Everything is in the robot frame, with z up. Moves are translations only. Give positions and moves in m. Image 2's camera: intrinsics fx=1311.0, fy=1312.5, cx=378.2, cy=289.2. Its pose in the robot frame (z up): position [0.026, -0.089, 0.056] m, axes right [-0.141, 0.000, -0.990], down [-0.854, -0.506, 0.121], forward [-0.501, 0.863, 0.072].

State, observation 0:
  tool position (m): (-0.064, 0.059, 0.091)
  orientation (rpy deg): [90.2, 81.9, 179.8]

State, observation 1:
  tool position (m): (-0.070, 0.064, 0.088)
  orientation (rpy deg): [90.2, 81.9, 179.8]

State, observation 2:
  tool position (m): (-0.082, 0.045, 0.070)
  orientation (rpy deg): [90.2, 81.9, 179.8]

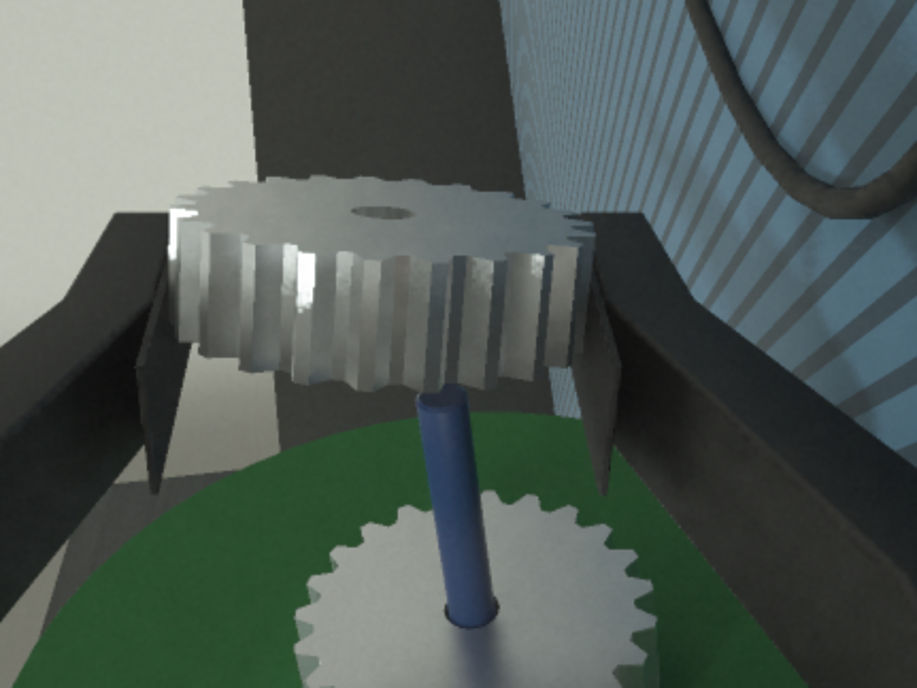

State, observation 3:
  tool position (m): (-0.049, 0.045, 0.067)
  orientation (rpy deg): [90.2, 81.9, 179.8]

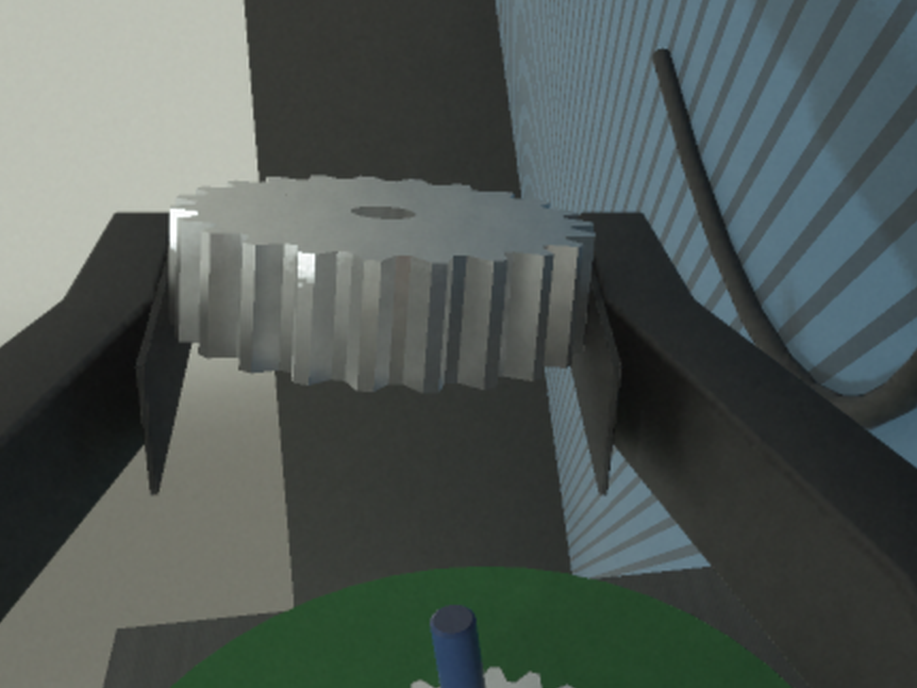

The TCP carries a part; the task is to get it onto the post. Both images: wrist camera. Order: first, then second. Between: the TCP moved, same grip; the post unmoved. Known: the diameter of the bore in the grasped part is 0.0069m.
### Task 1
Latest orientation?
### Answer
[90.2, 81.9, 179.8]
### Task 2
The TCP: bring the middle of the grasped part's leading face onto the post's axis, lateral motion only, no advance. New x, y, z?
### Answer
(-0.049, 0.044, 0.064)
